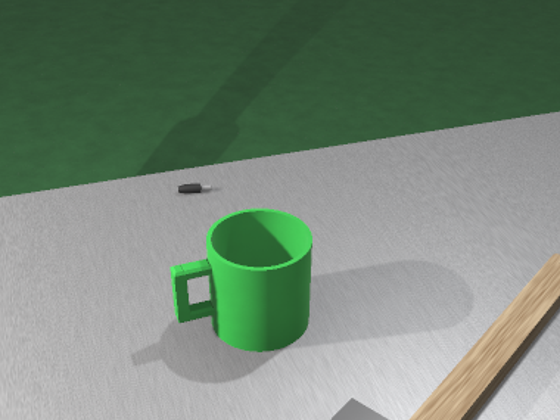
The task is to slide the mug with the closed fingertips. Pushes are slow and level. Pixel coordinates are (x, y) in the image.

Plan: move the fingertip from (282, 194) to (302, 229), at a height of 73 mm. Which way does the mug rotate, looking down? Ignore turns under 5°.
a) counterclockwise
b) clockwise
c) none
b
